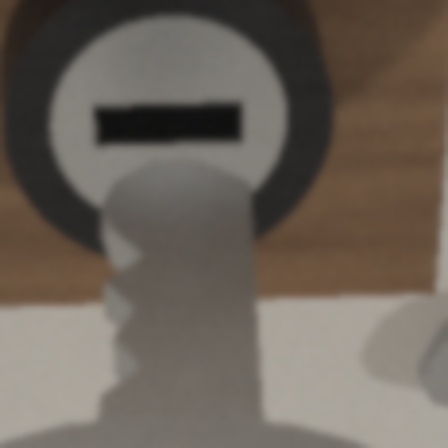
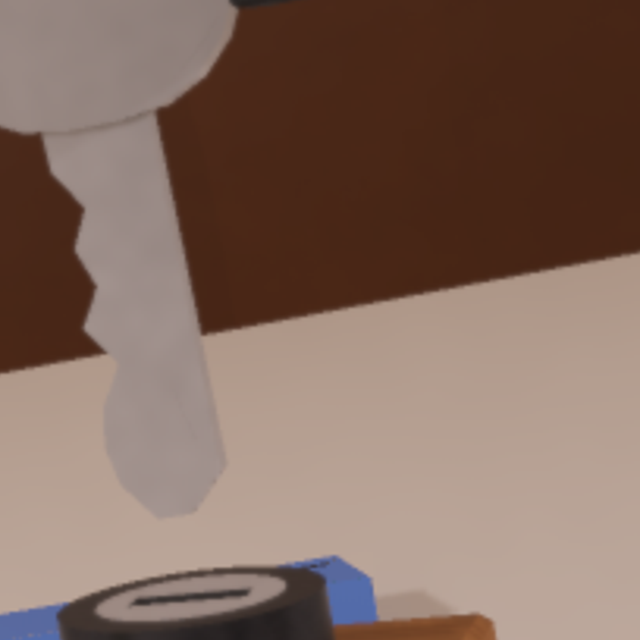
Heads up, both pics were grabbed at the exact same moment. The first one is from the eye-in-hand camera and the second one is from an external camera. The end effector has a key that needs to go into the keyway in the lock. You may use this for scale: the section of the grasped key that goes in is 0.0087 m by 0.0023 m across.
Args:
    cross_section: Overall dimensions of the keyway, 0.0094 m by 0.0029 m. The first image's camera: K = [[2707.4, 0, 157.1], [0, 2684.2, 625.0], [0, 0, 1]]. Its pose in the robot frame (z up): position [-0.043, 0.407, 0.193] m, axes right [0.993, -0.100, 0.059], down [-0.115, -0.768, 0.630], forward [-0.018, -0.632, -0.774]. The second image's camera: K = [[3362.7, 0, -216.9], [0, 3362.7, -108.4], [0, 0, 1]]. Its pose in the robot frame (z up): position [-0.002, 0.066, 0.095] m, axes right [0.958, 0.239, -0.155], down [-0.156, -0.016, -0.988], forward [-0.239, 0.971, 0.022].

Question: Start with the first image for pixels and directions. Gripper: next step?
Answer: Swing the key's back end 3 degrees right and 3 degrees to the far side, pivoting on its tip. Then guide it straight in.

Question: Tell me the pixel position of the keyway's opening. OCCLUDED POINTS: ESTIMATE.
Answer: (168, 123)

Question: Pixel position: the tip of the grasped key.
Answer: (175, 175)

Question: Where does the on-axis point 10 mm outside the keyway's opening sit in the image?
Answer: (179, 204)

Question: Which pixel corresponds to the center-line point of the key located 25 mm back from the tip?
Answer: (178, 389)

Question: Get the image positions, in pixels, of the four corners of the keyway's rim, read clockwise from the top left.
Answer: (93, 104), (244, 100), (243, 142), (94, 146)

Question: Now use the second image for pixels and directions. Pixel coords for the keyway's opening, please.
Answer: (190, 597)

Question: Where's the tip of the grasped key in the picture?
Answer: (177, 514)

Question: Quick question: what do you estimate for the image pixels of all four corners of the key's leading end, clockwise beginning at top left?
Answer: (157, 519), (165, 514), (197, 509), (190, 514)

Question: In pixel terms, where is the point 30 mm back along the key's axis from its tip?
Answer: (99, 131)

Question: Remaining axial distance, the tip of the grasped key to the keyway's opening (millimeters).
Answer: 6.5 mm

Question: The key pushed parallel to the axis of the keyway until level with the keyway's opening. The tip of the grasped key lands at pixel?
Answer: (191, 597)

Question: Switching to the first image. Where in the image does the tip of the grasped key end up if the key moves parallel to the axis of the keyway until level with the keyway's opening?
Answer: (169, 124)

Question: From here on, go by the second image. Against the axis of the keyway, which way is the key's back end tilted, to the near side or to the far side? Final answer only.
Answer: Far side

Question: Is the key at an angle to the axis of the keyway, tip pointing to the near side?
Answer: Yes
